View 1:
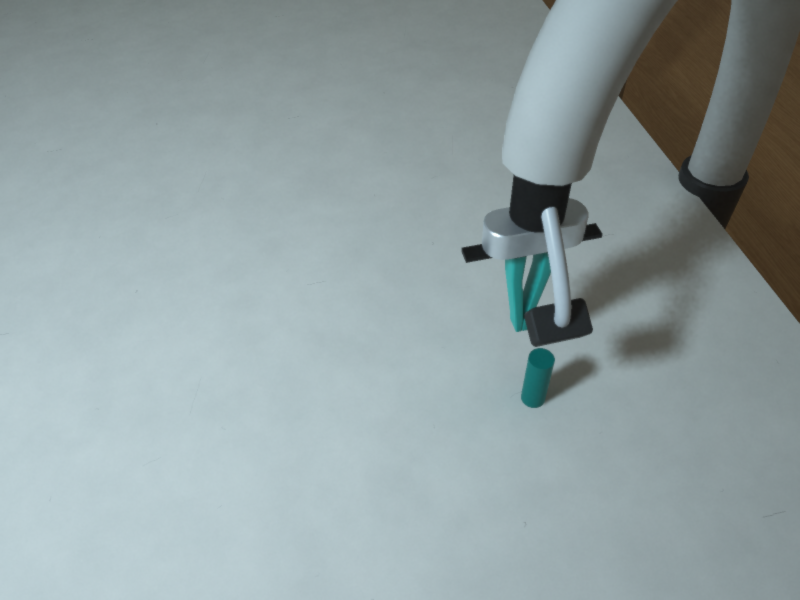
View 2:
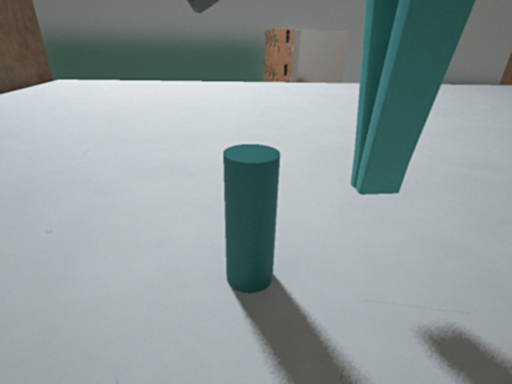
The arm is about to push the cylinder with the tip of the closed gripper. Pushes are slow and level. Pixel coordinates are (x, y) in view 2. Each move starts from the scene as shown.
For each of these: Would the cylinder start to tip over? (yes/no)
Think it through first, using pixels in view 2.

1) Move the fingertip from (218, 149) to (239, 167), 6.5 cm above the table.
Center of mass: (250, 220)
The push is 6.5 cm up, and the edge of the base is 1.3 cm past the center of mass.
Tipping takes table friction over about 0.2, and most tables have more.
Answer: yes

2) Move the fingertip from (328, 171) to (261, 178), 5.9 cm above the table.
Center of mass: (250, 220)
The push is 5.9 cm up, and the edge of the base is 1.3 cm past the center of mass.
Tipping takes table friction over about 0.2, and most tables have more.
Answer: yes
